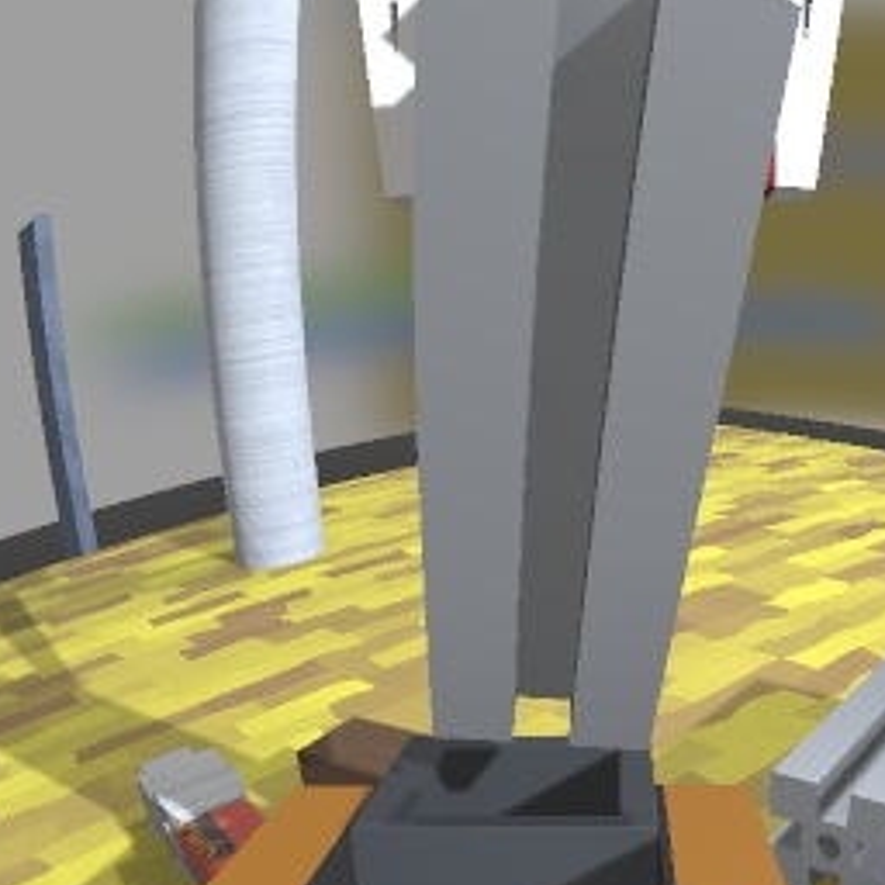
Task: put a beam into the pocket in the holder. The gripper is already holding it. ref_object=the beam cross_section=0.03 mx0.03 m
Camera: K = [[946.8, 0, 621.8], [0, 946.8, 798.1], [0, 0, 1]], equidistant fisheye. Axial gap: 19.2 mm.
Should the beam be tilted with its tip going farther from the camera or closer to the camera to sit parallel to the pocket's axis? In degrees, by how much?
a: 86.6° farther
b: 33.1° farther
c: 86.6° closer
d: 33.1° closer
d
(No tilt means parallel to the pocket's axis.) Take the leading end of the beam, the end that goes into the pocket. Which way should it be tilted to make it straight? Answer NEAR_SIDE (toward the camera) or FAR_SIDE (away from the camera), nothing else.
NEAR_SIDE
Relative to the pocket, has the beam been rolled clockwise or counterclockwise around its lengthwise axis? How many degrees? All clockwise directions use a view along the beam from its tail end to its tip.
counterclockwise, 2.1°
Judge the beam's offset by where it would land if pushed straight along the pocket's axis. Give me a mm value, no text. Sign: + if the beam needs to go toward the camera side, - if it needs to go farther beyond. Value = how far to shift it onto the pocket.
-3.7
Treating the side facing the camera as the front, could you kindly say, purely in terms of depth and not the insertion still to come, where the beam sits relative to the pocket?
In front of it
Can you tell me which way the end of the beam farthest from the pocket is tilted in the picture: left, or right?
Right
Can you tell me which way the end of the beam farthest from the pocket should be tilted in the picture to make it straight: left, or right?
Left
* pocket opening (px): [523, 778]
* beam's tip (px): [546, 665]
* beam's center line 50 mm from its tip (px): [570, 364]
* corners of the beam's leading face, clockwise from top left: [457, 592], [644, 604], [648, 750], [433, 737]
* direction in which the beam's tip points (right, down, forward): [-0.11, 0.58, 0.81]
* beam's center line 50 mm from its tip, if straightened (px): [541, 324]
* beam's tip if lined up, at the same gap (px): [519, 660]
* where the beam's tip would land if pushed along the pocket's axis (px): [549, 786]
